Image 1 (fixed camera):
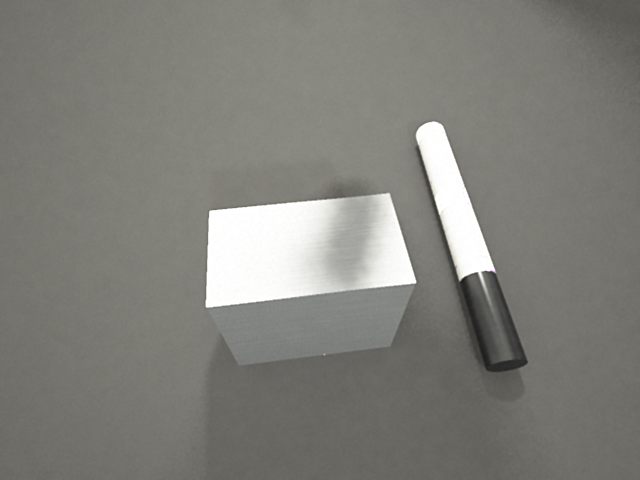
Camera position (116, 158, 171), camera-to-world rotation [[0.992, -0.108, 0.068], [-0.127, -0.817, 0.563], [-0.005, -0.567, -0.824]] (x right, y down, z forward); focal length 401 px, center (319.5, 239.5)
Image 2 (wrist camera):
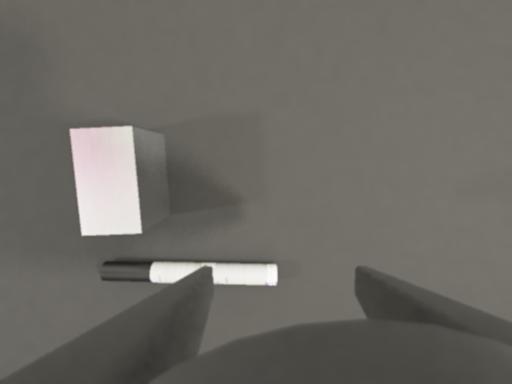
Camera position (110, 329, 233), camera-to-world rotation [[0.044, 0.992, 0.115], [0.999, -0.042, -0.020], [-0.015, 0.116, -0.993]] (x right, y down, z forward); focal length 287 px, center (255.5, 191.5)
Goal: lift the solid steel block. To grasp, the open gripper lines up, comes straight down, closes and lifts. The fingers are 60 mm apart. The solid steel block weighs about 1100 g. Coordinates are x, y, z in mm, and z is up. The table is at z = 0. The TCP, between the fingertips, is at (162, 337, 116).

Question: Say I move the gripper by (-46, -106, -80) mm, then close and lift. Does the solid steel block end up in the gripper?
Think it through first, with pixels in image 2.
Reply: Open fingertips: (75, 174) and (161, 173)
Their height above the table: 36 mm
Way in: clear.
The fingers overlap it by 22 mm from their tips.
Width at the pads: 37 mm
Once gripped, the pads press on it head-on.
Weight: about 1100 g
Center of mass: (127, 178), 4 mm horizontally from the middle of where it's gripped
The pads can hold that.
Answer: Yes
